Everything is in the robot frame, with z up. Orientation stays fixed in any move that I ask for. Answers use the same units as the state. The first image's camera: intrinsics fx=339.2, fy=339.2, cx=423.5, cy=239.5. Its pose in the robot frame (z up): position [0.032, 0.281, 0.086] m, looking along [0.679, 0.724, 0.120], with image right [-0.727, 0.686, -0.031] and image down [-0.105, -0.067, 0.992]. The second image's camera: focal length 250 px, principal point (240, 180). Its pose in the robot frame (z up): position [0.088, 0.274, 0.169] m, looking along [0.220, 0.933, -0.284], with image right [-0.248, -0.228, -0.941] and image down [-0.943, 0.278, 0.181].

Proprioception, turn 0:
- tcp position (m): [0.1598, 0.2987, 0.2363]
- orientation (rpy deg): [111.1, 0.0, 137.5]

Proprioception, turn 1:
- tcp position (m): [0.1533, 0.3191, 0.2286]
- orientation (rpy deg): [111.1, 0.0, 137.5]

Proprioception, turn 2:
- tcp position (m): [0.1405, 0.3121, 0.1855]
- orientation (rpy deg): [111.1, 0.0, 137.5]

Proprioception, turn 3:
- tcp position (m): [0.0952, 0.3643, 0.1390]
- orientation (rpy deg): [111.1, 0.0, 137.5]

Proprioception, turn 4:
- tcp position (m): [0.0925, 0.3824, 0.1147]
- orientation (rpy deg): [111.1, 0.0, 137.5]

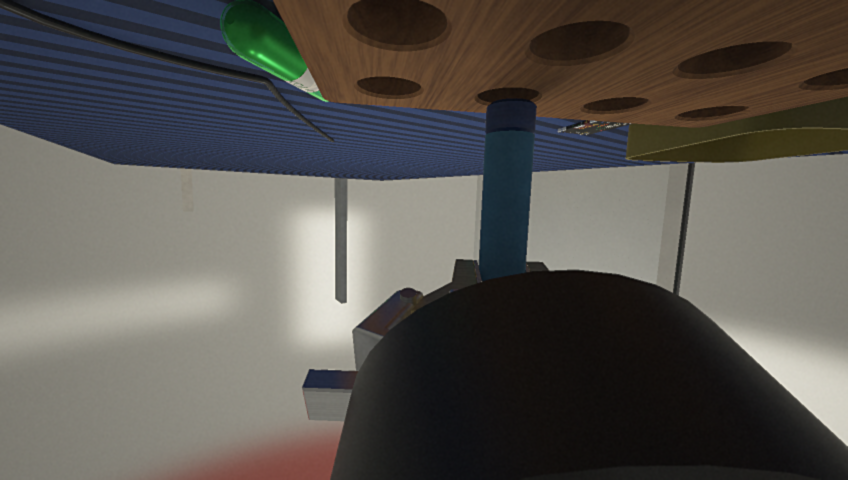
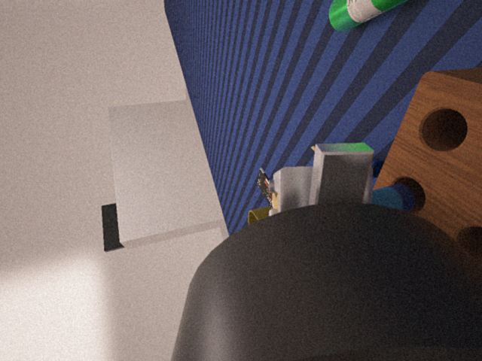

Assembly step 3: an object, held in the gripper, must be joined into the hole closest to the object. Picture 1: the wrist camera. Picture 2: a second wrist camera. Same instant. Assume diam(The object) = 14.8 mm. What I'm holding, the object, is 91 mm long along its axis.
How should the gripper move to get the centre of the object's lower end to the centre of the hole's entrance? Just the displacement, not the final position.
[0.0008, -0.0011, -0.0017]
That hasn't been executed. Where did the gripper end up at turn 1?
[0.1533, 0.3191, 0.2286]
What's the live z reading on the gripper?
0.1147 m
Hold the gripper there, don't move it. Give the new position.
[0.0925, 0.3824, 0.1147]
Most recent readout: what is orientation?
[111.1, 0.0, 137.5]
